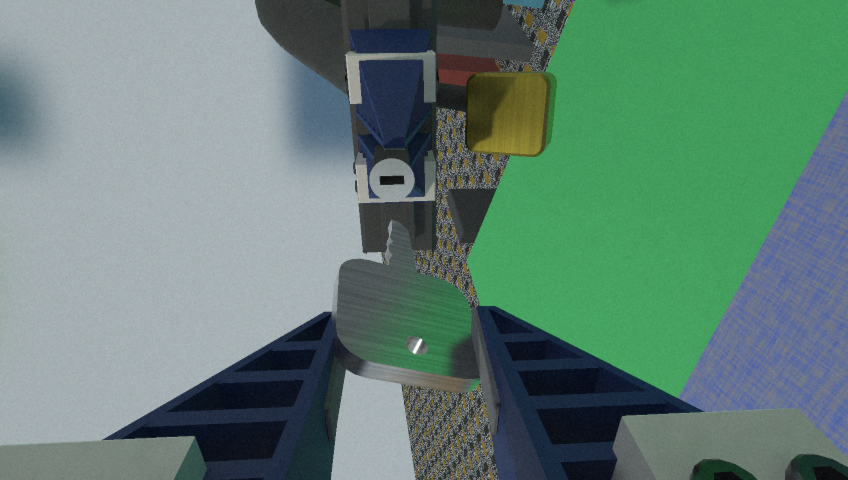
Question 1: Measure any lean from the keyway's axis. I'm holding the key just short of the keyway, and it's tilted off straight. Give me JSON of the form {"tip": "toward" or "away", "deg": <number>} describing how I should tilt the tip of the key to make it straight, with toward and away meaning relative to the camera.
{"tip": "away", "deg": 3}
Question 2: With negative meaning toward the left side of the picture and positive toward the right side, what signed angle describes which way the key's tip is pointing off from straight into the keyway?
-4°
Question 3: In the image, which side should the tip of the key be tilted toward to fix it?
Right
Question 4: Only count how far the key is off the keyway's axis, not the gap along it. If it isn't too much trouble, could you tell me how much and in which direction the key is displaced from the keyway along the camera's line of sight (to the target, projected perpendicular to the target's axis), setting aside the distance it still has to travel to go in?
6.0 mm away from the camera
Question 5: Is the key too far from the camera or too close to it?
Too far from the camera, by 6.0 mm.
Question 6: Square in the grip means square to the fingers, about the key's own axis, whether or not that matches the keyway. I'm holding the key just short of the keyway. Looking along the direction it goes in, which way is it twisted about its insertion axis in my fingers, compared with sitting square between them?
Clockwise
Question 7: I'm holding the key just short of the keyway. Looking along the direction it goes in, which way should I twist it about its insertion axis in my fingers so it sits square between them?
Counterclockwise
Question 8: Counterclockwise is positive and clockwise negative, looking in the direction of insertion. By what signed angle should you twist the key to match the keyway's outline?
+23°
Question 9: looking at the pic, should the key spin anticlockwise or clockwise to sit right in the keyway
anticlockwise
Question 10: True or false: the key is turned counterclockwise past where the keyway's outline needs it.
False
